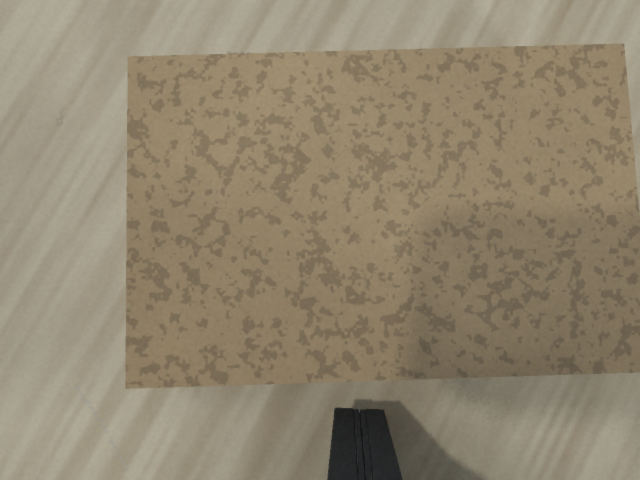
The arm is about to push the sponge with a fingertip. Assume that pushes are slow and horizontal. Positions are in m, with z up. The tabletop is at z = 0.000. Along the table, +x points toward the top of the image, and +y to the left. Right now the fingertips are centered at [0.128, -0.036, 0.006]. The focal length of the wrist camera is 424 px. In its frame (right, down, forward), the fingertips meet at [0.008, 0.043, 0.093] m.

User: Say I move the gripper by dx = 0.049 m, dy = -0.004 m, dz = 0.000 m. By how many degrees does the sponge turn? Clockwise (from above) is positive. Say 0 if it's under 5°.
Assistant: 0

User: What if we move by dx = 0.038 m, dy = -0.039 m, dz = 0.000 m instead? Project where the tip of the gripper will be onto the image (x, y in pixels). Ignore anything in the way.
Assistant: [526, 264]

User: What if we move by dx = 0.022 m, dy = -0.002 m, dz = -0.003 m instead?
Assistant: [365, 331]

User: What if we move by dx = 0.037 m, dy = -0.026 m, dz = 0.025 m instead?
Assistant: [523, 263]
